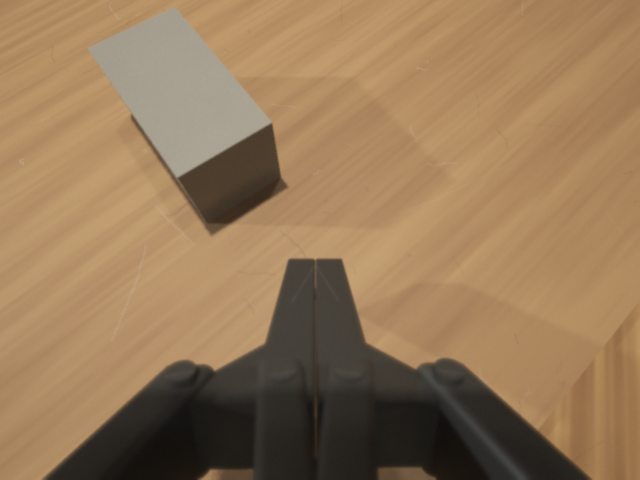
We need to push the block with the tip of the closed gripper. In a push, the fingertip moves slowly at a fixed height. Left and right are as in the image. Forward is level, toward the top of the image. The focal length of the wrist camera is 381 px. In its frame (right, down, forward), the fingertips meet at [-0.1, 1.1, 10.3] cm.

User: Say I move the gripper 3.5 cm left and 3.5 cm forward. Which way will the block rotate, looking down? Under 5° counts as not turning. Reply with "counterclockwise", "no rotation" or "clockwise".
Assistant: clockwise

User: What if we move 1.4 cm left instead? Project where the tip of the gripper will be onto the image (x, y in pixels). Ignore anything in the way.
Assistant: [263, 281]
